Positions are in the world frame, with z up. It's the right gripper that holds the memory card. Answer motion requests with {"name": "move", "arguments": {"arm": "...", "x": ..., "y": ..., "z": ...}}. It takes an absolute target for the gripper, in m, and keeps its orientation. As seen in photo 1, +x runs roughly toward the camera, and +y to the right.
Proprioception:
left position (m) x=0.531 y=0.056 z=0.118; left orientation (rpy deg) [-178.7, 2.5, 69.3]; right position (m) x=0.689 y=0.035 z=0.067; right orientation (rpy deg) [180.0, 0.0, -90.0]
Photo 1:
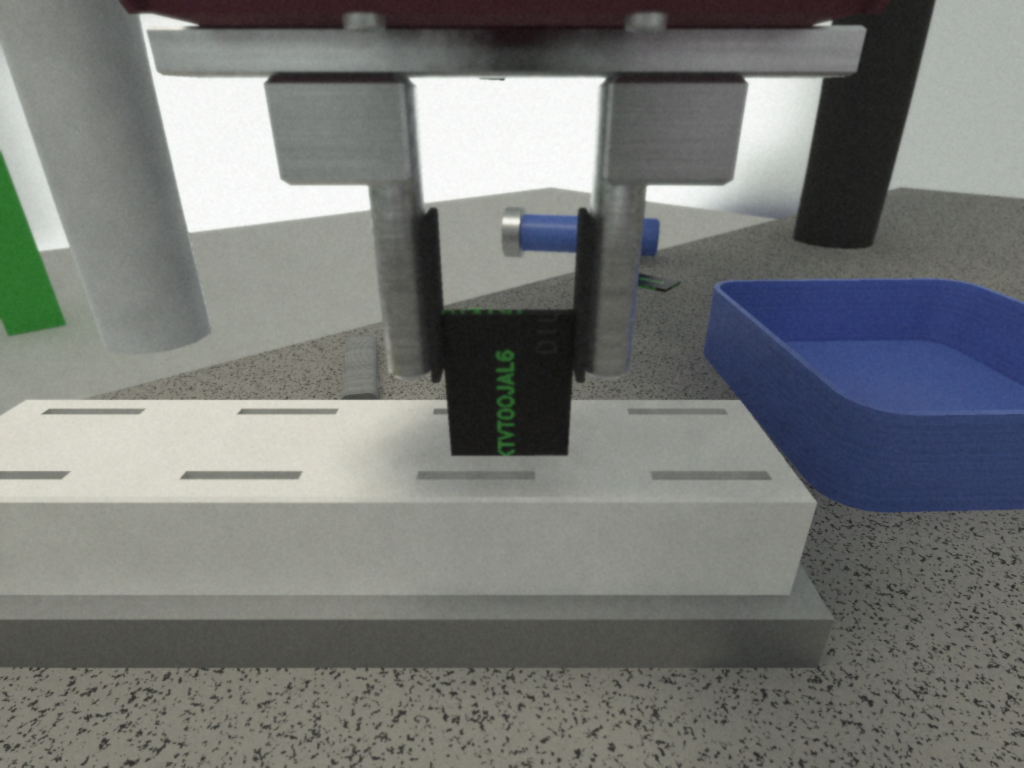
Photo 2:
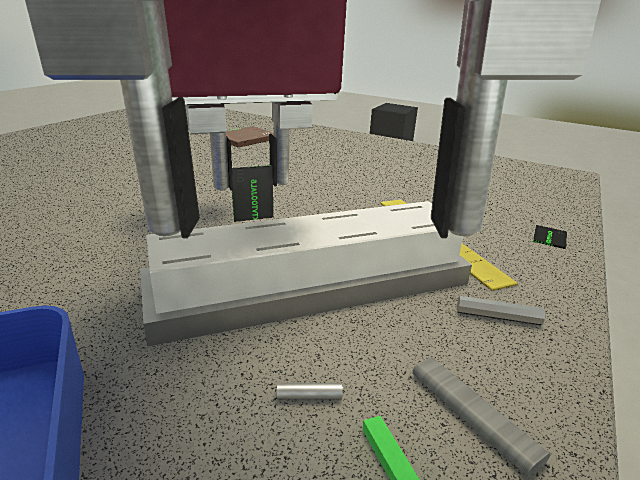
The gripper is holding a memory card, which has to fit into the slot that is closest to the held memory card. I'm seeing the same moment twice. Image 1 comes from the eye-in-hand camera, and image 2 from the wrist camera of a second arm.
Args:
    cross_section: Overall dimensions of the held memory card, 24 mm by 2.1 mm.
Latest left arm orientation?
[-178.7, 2.5, 69.3]
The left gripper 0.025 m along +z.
{"name": "move", "arguments": {"arm": "left", "x": 0.531, "y": 0.056, "z": 0.143}}
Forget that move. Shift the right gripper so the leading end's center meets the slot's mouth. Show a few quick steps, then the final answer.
Now at x=0.689 y=0.035 z=0.067
Move by x=0.000 y=-0.007 z=-0.005
x: 0.689 + 0.000 = 0.689
y: 0.035 - 0.007 = 0.028
z: 0.067 - 0.005 = 0.062
Final answer: {"name": "move", "arguments": {"arm": "right", "x": 0.689, "y": 0.028, "z": 0.062}}
